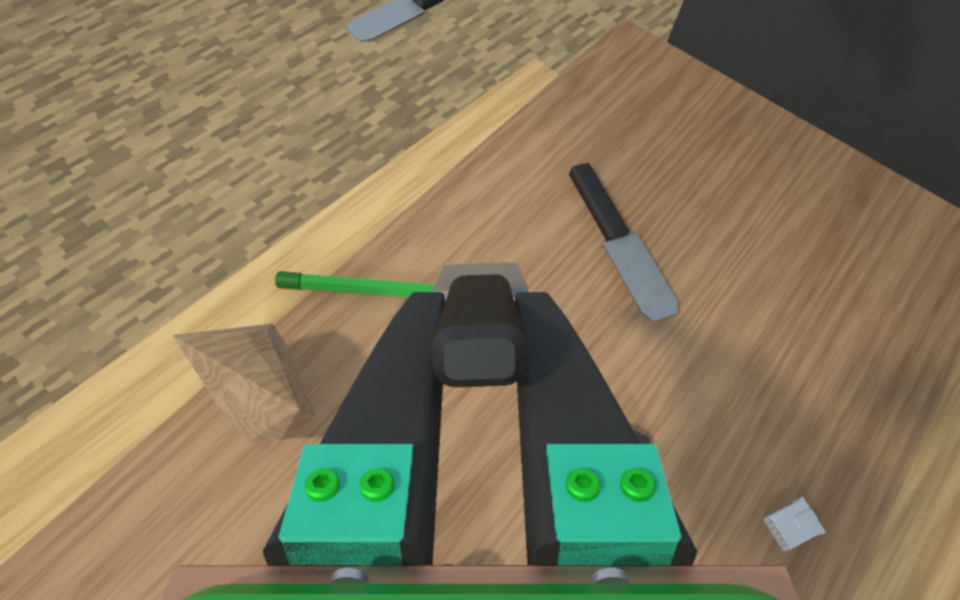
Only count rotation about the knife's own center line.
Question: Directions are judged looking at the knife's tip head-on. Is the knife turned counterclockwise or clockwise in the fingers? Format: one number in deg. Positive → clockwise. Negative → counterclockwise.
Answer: 2.2
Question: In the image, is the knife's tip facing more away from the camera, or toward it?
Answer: Away
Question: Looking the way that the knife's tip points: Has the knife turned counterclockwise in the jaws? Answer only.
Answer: Yes
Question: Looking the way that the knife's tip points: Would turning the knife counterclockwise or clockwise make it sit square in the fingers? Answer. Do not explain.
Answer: Clockwise
